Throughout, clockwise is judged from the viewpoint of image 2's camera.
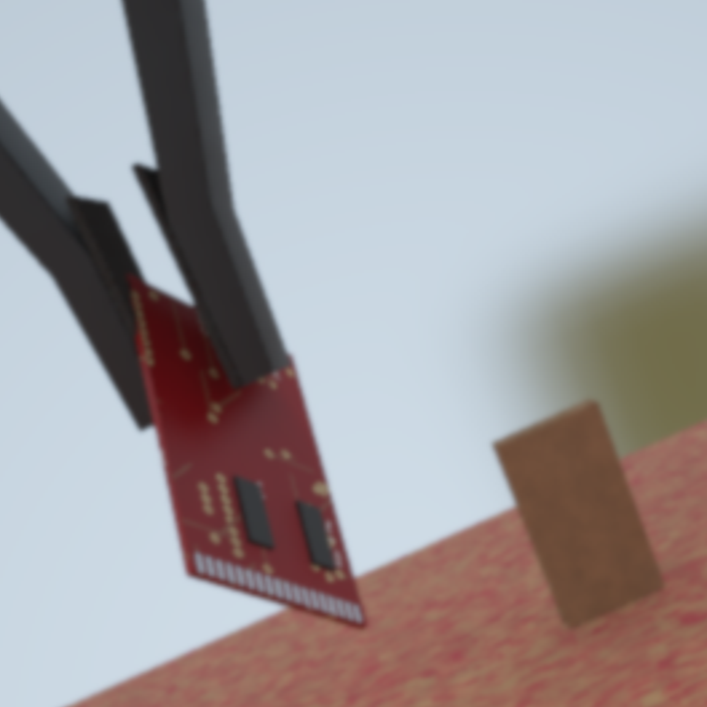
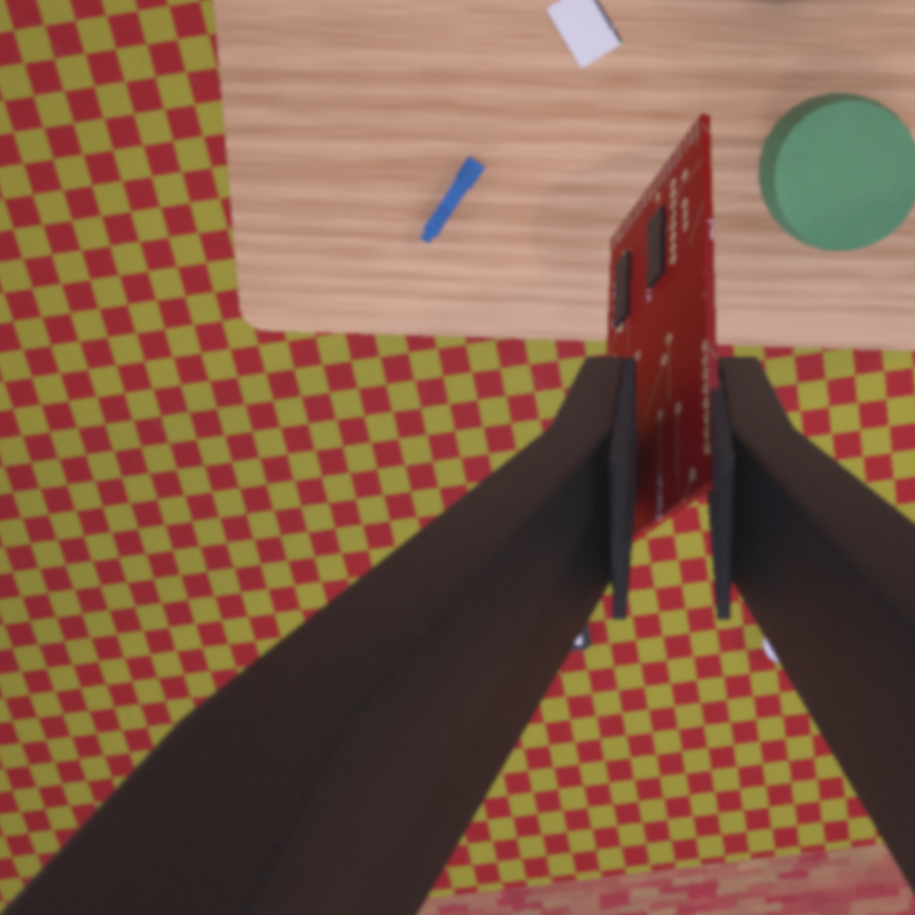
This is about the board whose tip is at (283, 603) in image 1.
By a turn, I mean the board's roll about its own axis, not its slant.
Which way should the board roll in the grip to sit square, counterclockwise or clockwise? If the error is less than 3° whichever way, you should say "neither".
Counterclockwise
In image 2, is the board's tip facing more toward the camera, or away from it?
Away
